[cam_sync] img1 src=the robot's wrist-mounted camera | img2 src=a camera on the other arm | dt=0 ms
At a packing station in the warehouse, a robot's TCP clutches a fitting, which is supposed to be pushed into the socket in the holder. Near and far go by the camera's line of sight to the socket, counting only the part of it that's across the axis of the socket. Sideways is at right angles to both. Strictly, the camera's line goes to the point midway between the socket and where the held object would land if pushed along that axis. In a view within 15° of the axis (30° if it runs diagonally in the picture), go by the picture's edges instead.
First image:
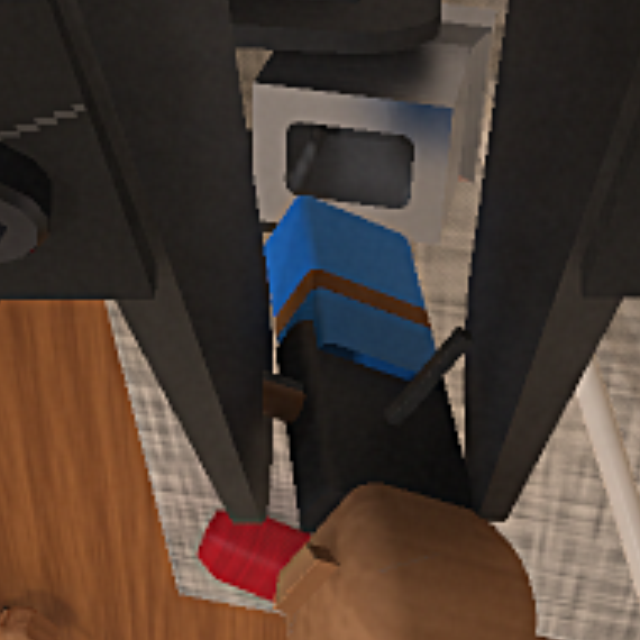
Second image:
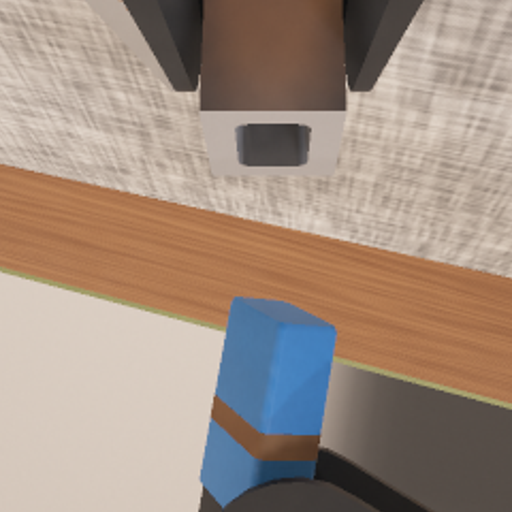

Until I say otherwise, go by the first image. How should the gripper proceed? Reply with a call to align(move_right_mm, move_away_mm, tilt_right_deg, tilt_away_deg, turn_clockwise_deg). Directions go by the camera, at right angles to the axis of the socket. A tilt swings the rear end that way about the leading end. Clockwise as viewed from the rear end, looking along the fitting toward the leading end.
align(-1.6, 1.6, -21, -4, -29)
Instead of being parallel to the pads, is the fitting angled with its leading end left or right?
Left
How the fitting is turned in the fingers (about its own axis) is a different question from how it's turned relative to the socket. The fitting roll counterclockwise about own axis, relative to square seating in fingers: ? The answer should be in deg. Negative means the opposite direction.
-32
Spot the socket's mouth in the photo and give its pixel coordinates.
(348, 166)
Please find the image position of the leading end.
(336, 241)
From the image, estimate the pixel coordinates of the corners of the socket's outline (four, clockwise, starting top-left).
(286, 120), (415, 136), (409, 211), (285, 194)
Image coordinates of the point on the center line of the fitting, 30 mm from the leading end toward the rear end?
(392, 522)
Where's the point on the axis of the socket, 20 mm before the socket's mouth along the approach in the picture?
(301, 271)
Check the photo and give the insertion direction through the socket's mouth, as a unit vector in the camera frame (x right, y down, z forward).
[0.18, -0.62, 0.76]
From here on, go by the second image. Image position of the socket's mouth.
(273, 146)
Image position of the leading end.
(282, 311)
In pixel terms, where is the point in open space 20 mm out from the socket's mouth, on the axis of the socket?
(273, 351)
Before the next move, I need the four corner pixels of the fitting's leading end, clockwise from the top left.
(231, 295), (284, 301), (338, 327), (280, 322)
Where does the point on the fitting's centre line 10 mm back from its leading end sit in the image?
(264, 419)
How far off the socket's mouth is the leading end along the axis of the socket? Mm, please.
16 mm
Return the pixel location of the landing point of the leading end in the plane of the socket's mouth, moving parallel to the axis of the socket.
(281, 153)
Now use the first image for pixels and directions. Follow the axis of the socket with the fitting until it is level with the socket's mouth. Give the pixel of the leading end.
(370, 159)
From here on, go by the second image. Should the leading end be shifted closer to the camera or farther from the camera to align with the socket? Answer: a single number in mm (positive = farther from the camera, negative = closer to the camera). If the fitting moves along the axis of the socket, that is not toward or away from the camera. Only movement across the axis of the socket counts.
-2
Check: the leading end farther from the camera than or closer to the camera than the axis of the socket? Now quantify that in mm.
Farther, 2 mm
